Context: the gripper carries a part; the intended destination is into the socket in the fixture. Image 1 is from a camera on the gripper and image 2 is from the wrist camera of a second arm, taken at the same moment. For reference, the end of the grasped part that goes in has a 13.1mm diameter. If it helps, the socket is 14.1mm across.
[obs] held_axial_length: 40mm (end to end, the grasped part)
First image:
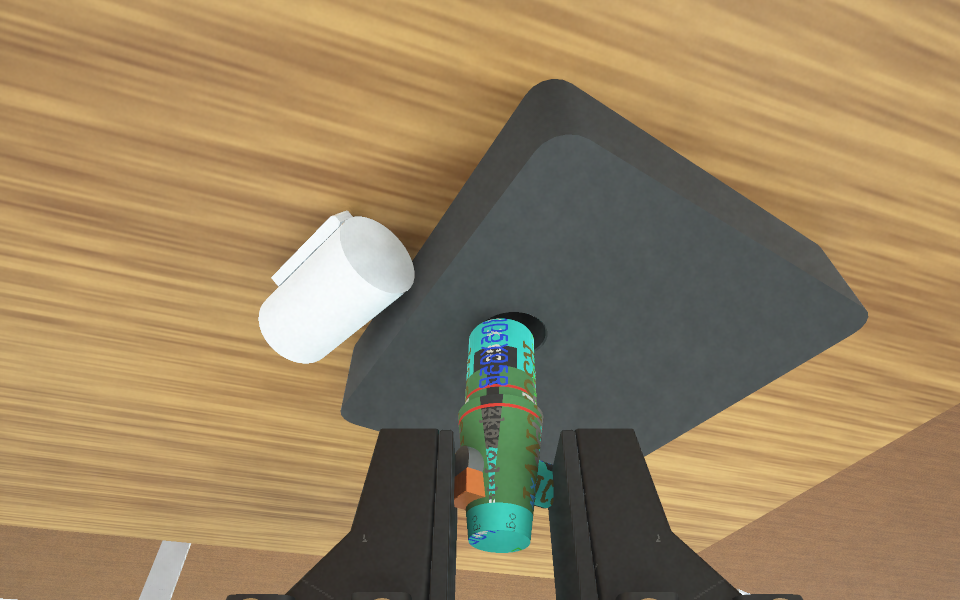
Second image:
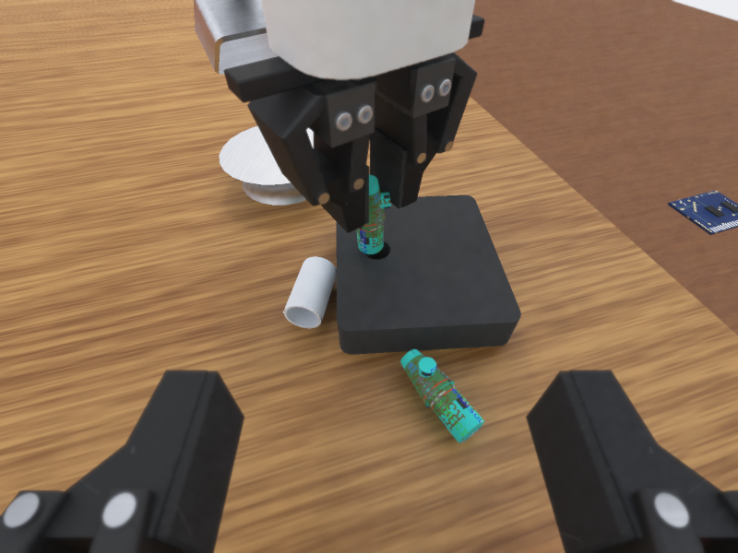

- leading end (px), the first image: [501, 339]
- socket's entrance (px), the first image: [512, 336]
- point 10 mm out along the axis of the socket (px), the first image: [514, 375]
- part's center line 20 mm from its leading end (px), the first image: [500, 425]
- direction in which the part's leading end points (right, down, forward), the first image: [0.04, -0.71, 0.70]
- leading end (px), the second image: [370, 245]
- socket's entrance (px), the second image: [376, 249]
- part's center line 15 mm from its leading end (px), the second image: [369, 223]
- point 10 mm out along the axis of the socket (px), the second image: [376, 235]
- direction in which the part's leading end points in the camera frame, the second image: [0.04, 0.64, 0.76]
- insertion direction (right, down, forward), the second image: [0.01, 0.66, 0.75]
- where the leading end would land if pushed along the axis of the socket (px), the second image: [370, 249]
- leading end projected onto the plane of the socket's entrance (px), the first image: [500, 329]

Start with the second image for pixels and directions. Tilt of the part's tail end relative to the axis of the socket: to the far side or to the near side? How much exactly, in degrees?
1° to the near side

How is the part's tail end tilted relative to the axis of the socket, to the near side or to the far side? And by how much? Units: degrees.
1° to the near side

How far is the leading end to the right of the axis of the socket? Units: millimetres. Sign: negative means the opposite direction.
-3

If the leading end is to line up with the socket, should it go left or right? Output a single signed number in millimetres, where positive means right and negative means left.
3

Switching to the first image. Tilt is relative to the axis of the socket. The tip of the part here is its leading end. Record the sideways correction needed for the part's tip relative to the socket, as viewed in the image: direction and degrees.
Left, 3°

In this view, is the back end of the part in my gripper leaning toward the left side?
Yes
